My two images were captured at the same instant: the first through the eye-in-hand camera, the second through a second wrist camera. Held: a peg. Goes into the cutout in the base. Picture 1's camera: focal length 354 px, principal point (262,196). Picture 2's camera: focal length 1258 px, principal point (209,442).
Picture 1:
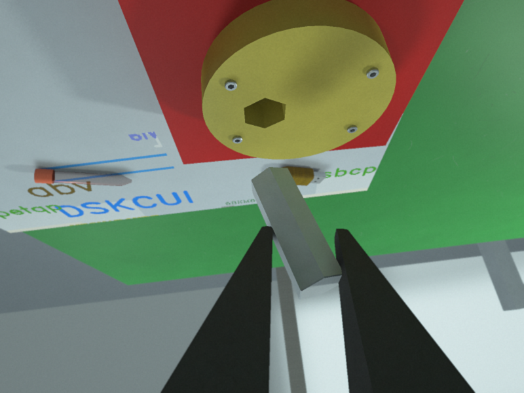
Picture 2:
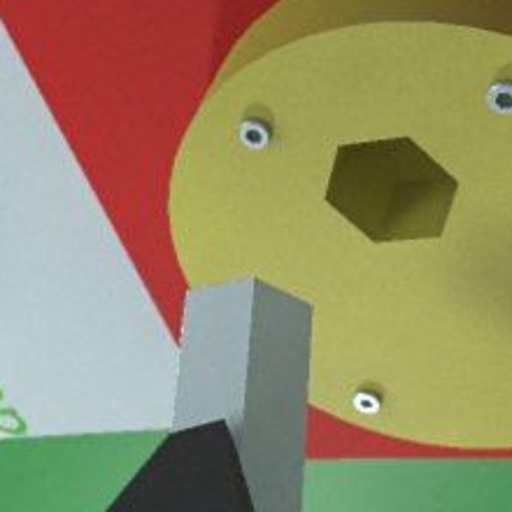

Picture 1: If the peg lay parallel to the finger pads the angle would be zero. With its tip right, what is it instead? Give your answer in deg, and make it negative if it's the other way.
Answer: -23
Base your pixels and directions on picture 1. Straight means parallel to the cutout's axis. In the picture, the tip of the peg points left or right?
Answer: left
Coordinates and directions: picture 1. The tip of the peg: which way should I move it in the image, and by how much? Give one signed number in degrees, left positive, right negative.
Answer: -15°
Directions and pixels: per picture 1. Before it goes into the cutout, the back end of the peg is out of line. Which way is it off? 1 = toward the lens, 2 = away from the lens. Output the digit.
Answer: 1
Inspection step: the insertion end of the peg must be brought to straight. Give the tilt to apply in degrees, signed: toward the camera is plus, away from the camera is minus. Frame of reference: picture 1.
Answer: 7°
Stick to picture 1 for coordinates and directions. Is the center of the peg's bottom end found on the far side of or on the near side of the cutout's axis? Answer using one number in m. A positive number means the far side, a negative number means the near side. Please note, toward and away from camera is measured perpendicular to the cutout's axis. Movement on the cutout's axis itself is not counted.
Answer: 0.014
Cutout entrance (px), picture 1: (264,114)
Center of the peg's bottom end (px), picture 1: (269,180)
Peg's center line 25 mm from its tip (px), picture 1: (292,228)
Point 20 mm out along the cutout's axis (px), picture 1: (270,154)
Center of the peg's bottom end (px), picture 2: (246,315)
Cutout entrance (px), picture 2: (390,192)
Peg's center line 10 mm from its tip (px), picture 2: (240,381)
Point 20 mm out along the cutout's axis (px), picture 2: (354,292)
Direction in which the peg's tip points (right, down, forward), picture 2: [0.08, -0.88, 0.46]
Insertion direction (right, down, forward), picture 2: [0.31, -0.75, 0.58]
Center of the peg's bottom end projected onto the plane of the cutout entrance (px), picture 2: (296,198)
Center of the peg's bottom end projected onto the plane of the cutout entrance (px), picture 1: (263,134)
